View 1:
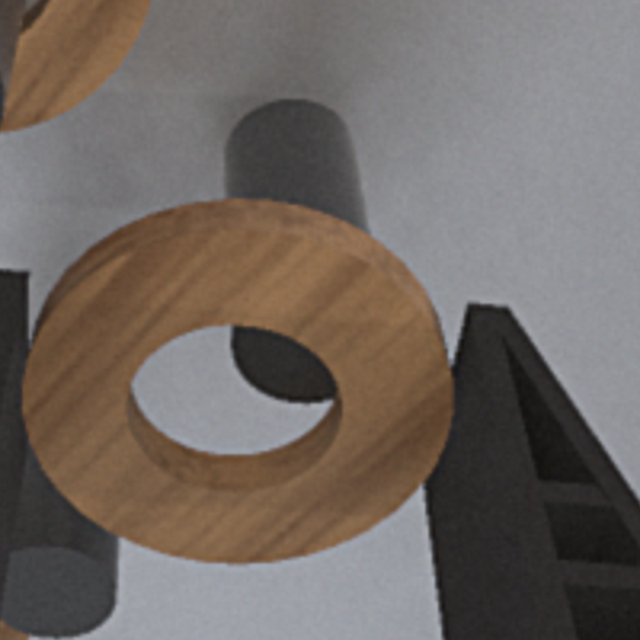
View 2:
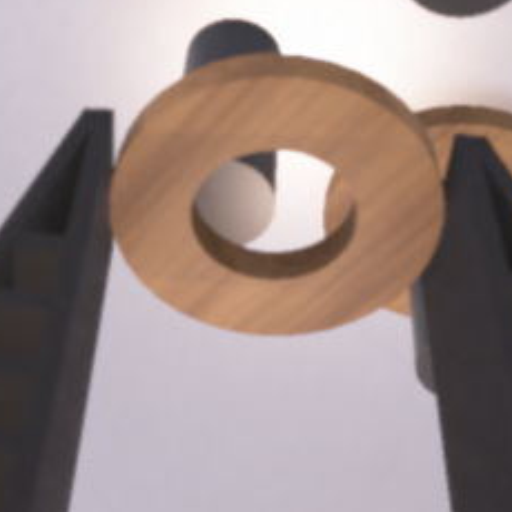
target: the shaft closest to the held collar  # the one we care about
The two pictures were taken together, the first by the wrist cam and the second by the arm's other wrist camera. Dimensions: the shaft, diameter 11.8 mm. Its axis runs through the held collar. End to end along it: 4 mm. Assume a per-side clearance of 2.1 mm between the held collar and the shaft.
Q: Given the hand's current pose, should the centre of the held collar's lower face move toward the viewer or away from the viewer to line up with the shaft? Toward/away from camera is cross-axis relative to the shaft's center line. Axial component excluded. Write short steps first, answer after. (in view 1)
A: View 1: leading end at (233, 376), shaft at (309, 343)
View 2: leading end at (273, 190), shaft at (217, 205)
Let g be the gap along the axis, d the offset away from view 1's camera, and s the offset to the right in view 1
s ≈ -5.9 mm
In view 1 it looks 1.8 mm out along the axis: 0.6 g + 0.8 d + 0.03 s = 1.8
In view 2 it looks -2.1 mm out along the axis: 0.62 g - 0.77 d + 0.15 s = -2.1
Solving: g = 0.6 mm, d = 2.0 mm
Final answer: Toward
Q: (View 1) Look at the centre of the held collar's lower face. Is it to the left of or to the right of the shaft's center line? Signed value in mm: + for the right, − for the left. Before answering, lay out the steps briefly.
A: Leading end at (233, 376), shaft at (309, 343)
Gap along the axis ≈ 0.6 mm
Pushed straight on, it lands at (233, 371)
Its miss has a component of 77.6 px to the left
Scale that way ≈ 13.25 px/mm
Offset = 77.6 / 13.25 = 5.9 mm
Final answer: -5.9
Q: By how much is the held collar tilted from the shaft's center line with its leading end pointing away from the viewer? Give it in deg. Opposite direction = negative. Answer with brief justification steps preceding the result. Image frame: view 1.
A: Leading end at (233, 376)
10 mm back along its center line: (233, 460)
If it were straight, that would be at (237, 460)
The difference has a component of 0.5 px toward the viewer
At about 10.56 px/mm, that's 0.5 / 10.56 = 0.0 mm
Its back end leans asin(0.0 / 10) = 0° that way
Final answer: 0
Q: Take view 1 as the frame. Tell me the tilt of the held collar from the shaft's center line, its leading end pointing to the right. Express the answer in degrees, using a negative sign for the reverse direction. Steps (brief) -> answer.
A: Leading end at (233, 376)
10 mm back along its center line: (233, 460)
If it were straight, that would be at (237, 460)
The difference has a component of 4.2 px to the left
At about 14.06 px/mm, that's 4.2 / 14.06 = 0.3 mm
Its back end leans asin(0.3 / 10) = 2° that way, so its leading end points to the right
Final answer: 2
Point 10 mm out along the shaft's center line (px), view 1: (318, 427)
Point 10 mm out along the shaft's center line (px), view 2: (209, 269)
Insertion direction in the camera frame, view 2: [0.14, -0.63, 0.77]
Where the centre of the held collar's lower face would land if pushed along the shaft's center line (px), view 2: (273, 186)
